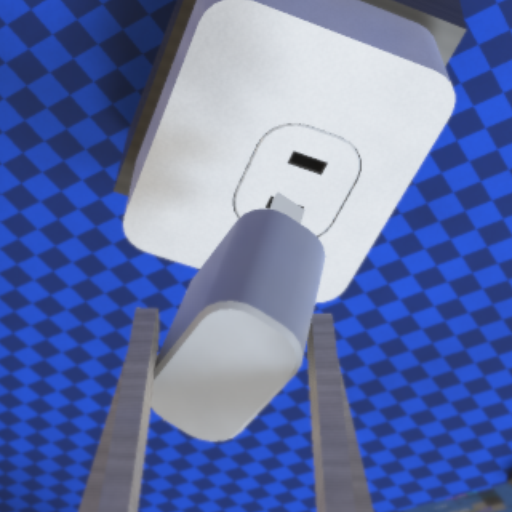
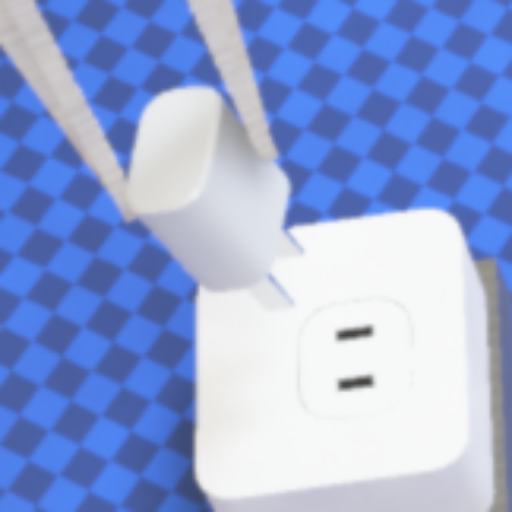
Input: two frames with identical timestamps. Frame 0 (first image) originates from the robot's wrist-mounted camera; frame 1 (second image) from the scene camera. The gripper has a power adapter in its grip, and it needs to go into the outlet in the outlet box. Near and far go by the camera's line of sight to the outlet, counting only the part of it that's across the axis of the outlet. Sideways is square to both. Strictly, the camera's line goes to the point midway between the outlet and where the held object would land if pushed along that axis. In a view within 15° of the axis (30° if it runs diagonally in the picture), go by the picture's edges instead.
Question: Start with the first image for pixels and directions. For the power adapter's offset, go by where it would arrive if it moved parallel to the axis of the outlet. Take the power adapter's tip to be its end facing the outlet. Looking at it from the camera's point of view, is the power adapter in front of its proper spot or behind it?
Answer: front
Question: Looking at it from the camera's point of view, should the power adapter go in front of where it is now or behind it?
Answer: behind
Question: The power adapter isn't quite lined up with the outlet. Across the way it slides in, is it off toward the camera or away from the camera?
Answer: toward
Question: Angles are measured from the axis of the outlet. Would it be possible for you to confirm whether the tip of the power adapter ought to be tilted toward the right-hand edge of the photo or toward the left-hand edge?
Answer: It ought to be tilted toward the left-hand edge.
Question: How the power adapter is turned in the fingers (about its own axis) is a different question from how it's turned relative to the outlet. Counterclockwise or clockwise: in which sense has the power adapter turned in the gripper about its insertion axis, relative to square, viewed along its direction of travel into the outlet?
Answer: Clockwise
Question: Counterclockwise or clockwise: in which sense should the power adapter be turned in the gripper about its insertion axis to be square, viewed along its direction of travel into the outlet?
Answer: Counterclockwise
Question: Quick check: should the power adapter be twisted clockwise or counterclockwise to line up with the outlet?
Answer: counterclockwise
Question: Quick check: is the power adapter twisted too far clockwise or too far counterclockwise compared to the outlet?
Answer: clockwise
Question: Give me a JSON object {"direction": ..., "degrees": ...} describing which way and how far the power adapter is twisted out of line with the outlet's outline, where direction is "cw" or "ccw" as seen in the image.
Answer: {"direction": "cw", "degrees": 10}
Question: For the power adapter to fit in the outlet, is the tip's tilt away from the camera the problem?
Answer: Yes
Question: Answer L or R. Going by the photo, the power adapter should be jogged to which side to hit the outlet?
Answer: R
